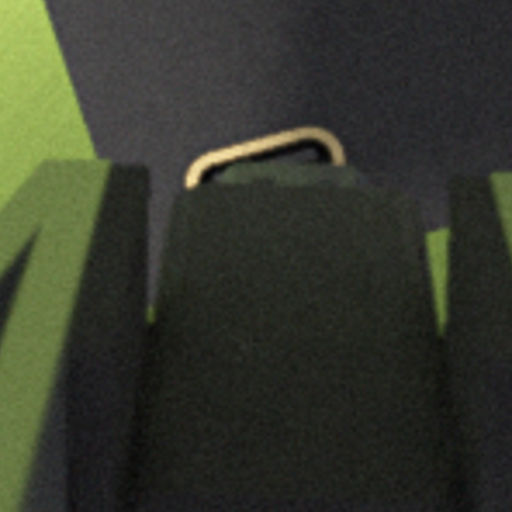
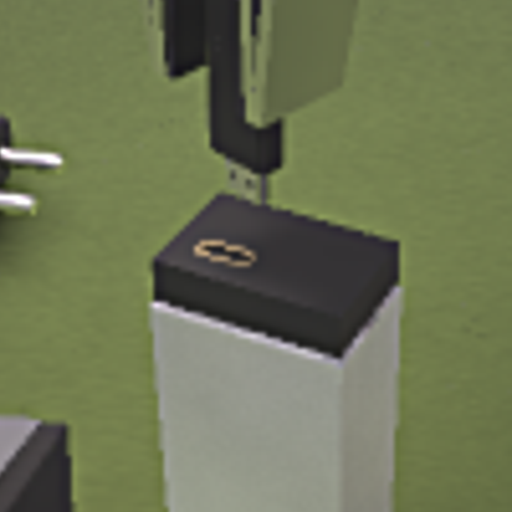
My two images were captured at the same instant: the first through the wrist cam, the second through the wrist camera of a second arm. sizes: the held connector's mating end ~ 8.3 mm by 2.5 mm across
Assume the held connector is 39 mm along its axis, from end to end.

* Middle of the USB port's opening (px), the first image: (264, 172)
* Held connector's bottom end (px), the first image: (295, 182)
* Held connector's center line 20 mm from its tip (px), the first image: (294, 338)
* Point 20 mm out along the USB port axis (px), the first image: (259, 310)
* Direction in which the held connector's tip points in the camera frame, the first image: [0.07, -0.20, 0.98]
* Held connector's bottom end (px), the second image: (247, 194)
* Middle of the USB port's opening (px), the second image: (225, 253)
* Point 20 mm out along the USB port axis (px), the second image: (221, 147)
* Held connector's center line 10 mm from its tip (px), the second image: (246, 140)
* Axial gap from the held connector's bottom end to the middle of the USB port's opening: 10.6 mm
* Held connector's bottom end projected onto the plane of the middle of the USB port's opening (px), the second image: (249, 248)
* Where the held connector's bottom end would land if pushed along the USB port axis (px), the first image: (295, 119)
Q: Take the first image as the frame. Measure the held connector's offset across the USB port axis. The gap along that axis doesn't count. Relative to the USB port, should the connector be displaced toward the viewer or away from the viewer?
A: Away from the viewer
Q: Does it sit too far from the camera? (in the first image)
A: No.
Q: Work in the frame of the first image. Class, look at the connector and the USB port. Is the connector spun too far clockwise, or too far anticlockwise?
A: clockwise
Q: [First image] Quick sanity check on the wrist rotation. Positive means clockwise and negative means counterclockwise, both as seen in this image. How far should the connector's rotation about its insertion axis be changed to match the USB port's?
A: -18.4°
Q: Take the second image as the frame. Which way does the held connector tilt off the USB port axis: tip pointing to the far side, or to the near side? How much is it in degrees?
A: 0.0°
